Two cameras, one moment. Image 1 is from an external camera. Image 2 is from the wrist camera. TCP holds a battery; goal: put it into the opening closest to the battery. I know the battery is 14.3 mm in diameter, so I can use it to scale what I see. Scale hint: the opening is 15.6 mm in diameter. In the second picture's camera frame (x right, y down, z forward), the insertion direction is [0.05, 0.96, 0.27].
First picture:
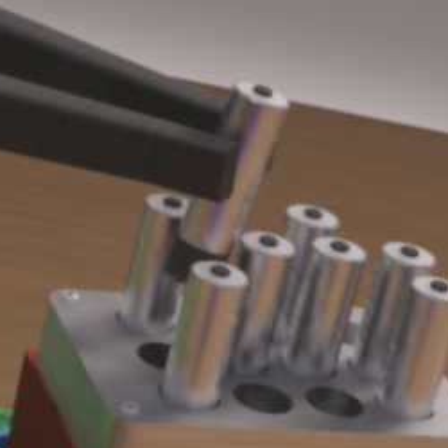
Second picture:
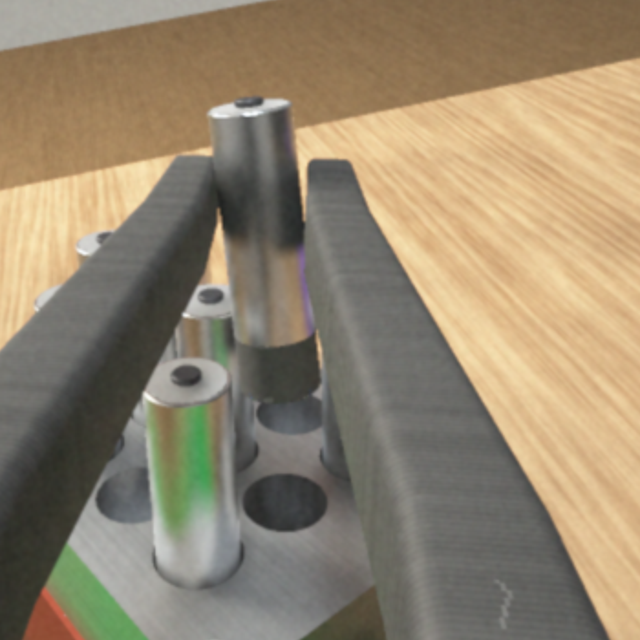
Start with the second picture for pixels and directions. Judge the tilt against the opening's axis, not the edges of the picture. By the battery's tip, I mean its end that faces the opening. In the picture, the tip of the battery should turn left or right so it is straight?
left

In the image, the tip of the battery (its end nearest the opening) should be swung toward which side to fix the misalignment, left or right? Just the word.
left

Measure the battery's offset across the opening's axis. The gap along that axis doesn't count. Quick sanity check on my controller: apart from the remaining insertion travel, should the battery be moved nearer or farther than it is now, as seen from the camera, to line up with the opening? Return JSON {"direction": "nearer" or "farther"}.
{"direction": "nearer"}

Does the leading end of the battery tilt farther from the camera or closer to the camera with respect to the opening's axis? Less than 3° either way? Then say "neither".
closer

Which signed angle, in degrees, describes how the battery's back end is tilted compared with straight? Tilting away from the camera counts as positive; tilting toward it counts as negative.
+6°
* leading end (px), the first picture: (191, 277)
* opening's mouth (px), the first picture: (166, 356)
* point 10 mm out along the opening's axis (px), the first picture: (175, 321)
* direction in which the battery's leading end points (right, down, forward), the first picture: [-0.32, 0.86, 0.39]
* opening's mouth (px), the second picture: (284, 501)
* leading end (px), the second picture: (281, 385)
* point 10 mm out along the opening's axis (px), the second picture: (283, 454)
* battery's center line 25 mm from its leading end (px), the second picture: (265, 249)
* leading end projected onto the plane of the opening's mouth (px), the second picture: (285, 496)
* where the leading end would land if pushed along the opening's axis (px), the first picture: (171, 358)
